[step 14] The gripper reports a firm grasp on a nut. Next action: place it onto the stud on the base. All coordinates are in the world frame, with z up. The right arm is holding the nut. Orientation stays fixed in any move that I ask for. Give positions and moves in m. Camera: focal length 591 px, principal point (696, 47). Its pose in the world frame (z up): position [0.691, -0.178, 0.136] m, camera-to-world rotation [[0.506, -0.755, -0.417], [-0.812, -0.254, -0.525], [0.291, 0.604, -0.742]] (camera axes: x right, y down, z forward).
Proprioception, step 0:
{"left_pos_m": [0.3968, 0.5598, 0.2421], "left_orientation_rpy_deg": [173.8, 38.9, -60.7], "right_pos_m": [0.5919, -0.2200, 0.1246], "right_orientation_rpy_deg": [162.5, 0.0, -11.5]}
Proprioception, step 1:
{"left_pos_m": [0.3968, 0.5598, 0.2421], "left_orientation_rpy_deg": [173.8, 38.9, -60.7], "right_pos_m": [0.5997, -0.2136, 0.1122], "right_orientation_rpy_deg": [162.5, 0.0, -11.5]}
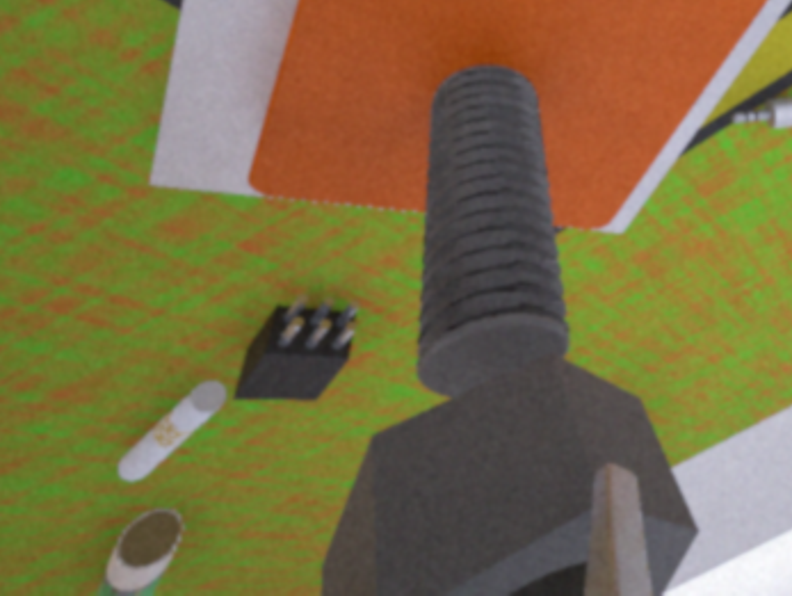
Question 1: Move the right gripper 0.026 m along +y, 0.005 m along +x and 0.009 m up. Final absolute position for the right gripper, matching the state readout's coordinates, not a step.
[0.6047, -0.1876, 0.1212]
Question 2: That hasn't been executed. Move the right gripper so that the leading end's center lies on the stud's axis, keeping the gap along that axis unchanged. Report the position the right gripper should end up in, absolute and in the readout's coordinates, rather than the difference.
[0.6030, -0.2129, 0.1122]
